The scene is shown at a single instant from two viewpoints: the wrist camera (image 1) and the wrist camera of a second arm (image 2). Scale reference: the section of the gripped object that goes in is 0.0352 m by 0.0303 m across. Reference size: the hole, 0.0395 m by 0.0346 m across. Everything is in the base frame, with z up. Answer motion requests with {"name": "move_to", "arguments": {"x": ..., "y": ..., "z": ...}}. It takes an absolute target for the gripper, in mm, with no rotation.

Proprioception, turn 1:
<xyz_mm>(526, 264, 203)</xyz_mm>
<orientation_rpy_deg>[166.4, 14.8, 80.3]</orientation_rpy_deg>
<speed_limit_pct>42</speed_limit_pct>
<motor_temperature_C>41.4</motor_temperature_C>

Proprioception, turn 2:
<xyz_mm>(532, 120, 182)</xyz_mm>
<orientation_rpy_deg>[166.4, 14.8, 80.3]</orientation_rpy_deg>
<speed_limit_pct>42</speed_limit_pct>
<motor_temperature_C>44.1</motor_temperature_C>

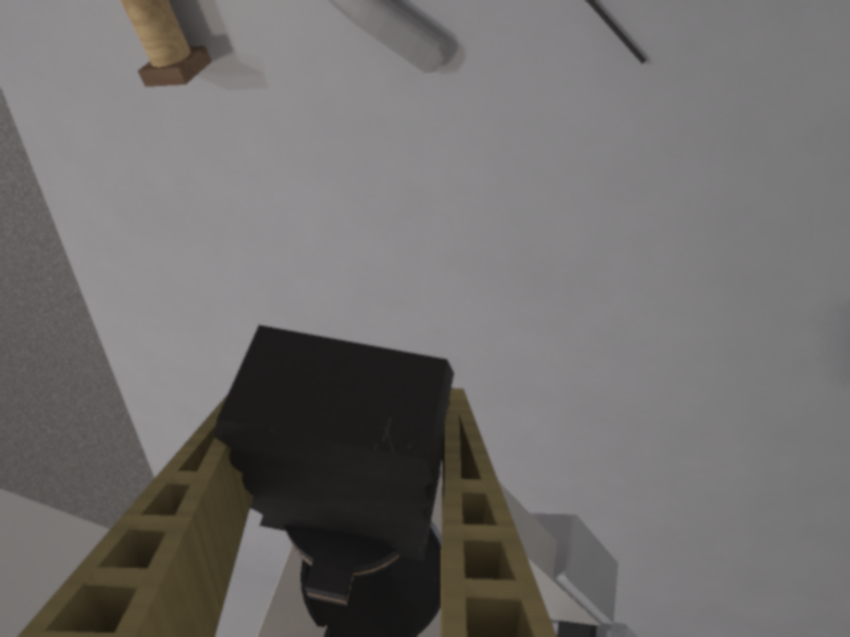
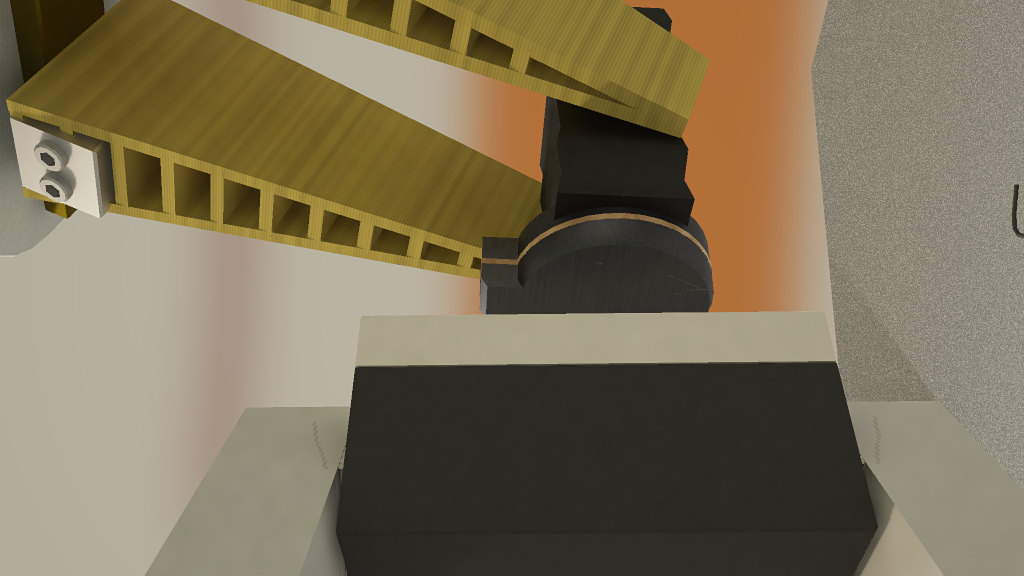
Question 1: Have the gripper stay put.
{"name": "move_to", "arguments": {"x": 532, "y": 120, "z": 182}}

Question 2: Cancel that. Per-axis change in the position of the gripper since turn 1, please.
(6, -144, -21)
